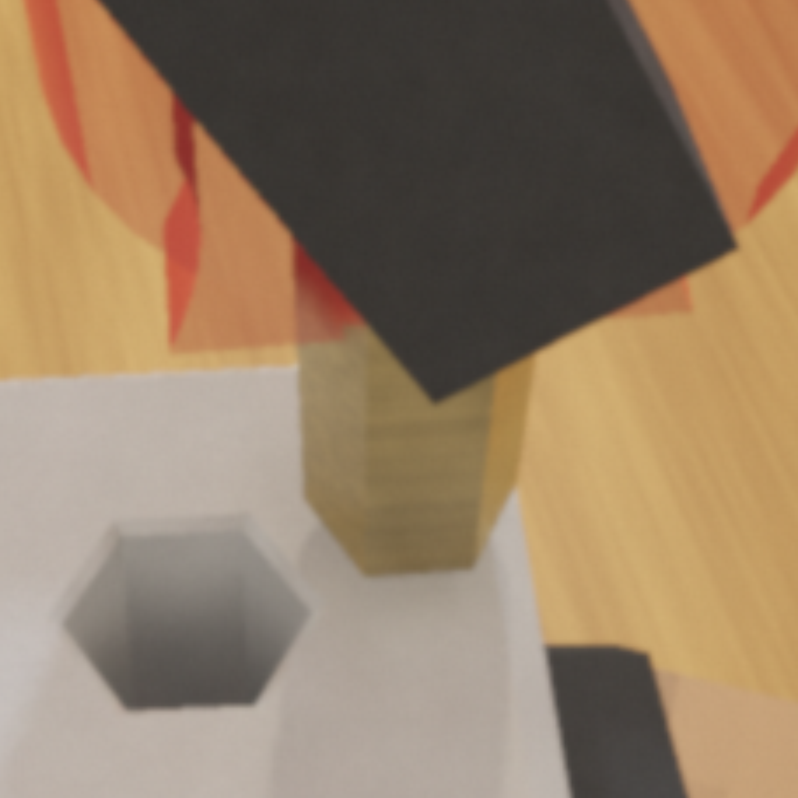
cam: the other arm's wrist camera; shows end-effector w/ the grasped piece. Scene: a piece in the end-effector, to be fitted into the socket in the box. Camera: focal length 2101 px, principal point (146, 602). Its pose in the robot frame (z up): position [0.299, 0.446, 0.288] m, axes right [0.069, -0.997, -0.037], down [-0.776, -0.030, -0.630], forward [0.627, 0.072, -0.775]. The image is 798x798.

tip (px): (409, 495)
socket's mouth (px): (186, 611)
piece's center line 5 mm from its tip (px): (412, 440)
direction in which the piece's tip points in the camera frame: [0.09, 0.43, 0.90]
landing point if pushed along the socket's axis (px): (408, 509)
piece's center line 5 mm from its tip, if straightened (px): (416, 421)

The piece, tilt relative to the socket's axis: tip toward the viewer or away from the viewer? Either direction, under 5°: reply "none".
away

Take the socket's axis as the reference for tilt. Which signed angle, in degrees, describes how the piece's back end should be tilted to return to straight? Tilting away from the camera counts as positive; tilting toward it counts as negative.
+11°

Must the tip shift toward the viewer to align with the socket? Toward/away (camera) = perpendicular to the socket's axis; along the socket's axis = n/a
yes

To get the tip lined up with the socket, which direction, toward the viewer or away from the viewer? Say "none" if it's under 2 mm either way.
toward

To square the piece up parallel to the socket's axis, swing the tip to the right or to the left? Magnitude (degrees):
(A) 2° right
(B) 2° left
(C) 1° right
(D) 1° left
B

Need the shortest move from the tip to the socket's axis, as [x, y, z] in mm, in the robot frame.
[-6.0, 9.7, -0.3]

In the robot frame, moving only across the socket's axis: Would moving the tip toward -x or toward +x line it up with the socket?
-x
